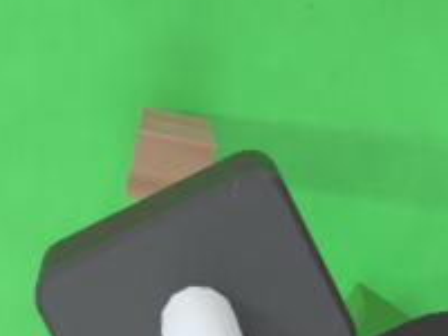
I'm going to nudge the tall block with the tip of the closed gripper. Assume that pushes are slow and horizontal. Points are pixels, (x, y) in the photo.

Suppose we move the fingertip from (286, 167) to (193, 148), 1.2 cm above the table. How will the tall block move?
It slides along with almost no turn.
